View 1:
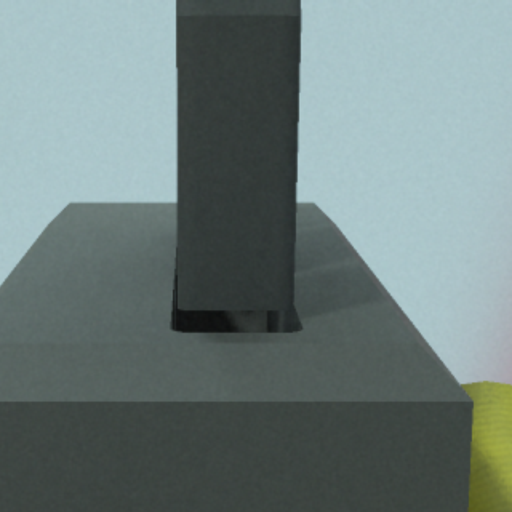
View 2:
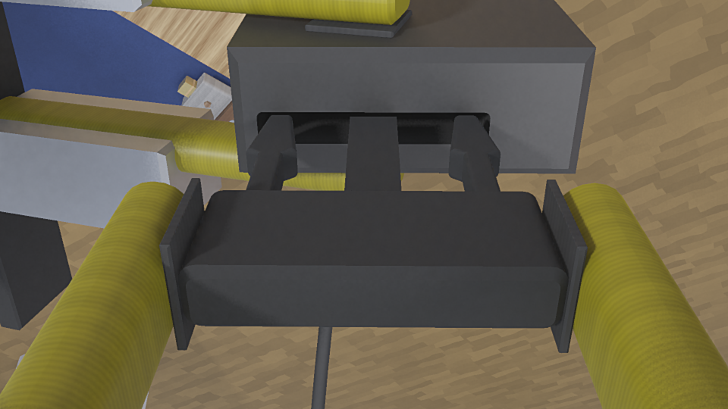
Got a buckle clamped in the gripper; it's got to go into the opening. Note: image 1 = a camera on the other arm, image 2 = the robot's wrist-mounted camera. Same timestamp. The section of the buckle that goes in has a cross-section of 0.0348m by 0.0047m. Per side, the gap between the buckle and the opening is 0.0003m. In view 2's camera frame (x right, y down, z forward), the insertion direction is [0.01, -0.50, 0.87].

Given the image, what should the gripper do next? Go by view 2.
It's lined up and straight, so guide it straight in.
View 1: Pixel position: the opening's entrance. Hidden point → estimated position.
[227, 266]
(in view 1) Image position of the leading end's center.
[227, 256]
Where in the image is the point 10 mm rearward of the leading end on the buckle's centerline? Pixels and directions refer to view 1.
[228, 50]
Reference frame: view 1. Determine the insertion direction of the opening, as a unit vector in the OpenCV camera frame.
[0.00, 0.97, 0.25]
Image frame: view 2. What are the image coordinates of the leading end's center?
[373, 129]
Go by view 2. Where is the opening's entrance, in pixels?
[373, 128]
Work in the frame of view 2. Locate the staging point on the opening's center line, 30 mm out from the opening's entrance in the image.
[372, 233]
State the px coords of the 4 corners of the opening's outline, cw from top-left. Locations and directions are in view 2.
[256, 111], [491, 112], [488, 144], [258, 143]
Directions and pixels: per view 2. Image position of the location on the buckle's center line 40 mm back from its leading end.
[372, 287]
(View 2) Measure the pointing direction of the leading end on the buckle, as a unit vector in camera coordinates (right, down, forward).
[0.01, -0.50, 0.87]
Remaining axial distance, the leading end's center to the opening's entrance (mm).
1 mm
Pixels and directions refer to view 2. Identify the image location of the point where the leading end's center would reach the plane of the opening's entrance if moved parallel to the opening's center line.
[373, 128]
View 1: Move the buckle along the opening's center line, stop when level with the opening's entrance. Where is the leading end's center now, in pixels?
[227, 266]
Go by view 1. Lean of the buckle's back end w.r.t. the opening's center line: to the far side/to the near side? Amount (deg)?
0 deg
